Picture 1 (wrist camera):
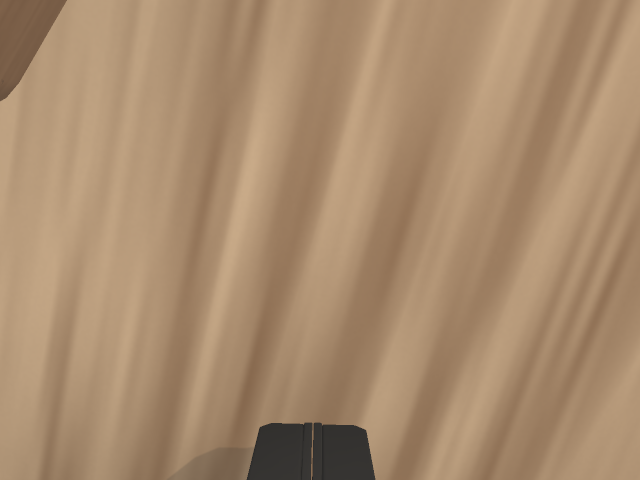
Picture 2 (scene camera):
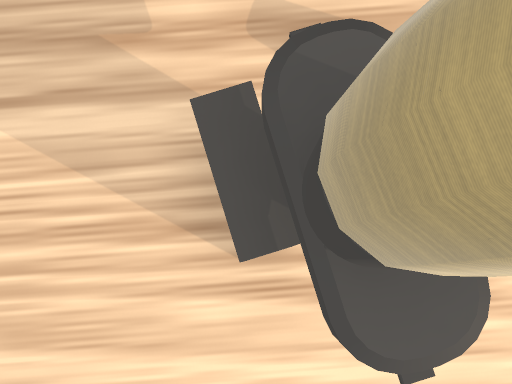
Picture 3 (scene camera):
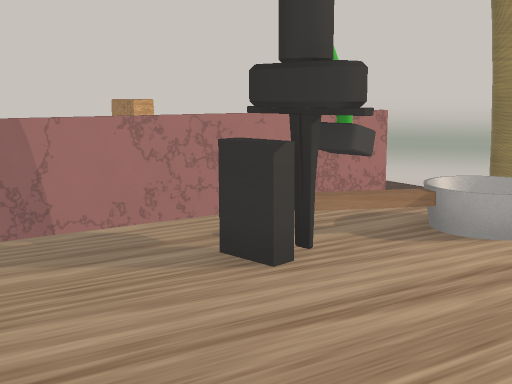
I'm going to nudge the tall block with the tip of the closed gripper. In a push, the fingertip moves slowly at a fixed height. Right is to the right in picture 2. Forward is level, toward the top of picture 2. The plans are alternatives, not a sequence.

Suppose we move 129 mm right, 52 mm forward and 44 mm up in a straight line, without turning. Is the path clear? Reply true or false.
false

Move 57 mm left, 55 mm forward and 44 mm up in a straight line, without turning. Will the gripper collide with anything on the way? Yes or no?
Yes

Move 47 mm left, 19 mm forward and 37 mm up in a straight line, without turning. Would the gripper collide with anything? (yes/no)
yes
